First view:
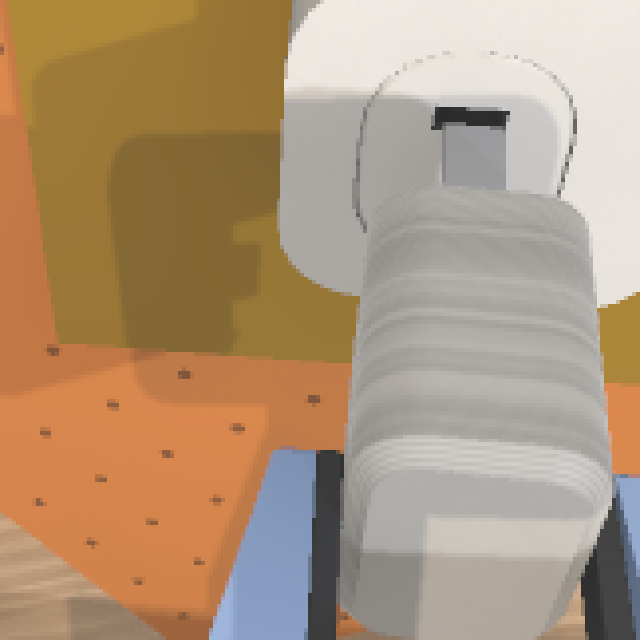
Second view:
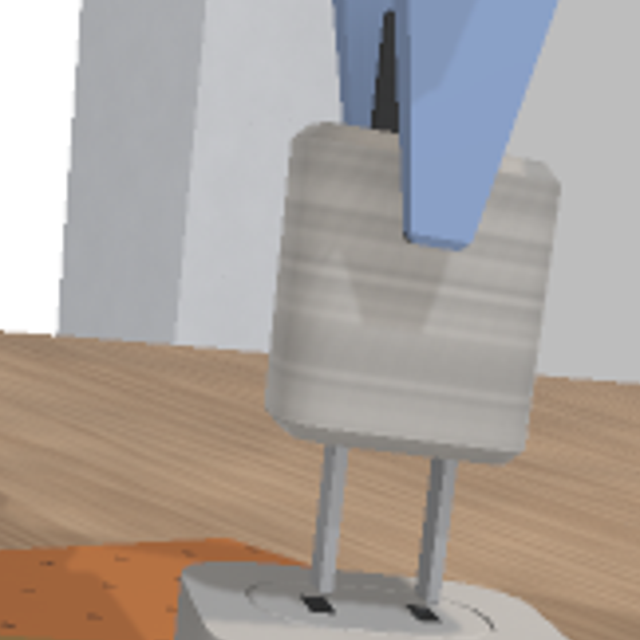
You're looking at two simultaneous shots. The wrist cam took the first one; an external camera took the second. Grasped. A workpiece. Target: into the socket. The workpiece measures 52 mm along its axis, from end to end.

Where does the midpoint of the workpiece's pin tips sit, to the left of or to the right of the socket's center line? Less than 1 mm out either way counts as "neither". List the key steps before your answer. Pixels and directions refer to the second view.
Tip at (374, 595), socket at (371, 609)
Gap along the axis ≈ 1.8 mm
Pushed straight in, it lands at (372, 609)
Its miss has a component of 1.1 px right
Scale that way ≈ 8.59 px/mm
Offset = 1.1 / 8.59 = 0.1 mm
So: neither
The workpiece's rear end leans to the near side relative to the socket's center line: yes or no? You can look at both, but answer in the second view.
No
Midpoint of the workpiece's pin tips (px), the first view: (464, 177)
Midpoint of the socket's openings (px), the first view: (460, 167)
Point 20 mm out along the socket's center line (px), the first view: (467, 291)
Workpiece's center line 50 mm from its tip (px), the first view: (462, 551)
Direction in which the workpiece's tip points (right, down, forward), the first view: [0.13, -0.75, 0.64]
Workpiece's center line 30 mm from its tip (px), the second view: (405, 339)
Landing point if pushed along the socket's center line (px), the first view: (463, 167)
